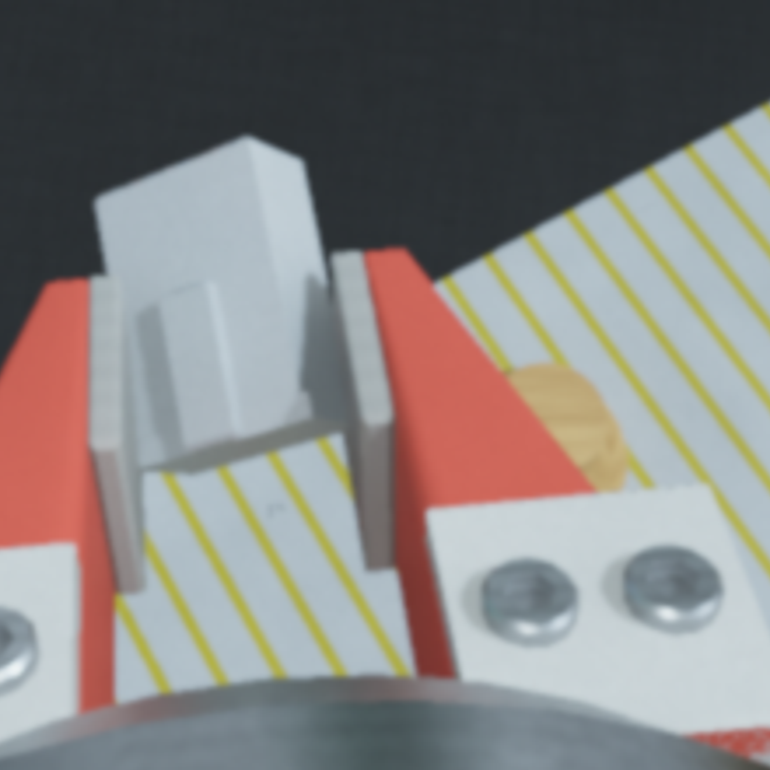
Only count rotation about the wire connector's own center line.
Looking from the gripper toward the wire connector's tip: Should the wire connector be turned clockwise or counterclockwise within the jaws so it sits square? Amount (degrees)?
clockwise, 30.5°
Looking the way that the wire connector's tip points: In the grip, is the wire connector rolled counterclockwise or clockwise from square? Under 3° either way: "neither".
counterclockwise
